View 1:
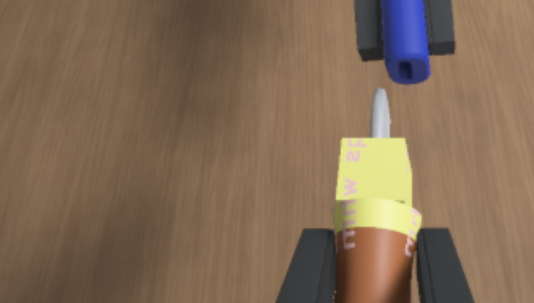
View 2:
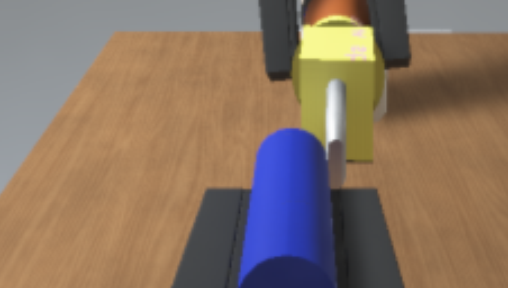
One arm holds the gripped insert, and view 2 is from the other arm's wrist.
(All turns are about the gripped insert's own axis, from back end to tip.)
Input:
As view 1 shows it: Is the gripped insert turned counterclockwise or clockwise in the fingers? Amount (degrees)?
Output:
Counterclockwise, 6.1 degrees
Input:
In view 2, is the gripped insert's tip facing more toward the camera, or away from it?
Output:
Toward
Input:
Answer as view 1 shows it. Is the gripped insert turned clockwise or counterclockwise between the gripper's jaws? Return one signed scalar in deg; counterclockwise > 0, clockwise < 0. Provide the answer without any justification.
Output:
6.1
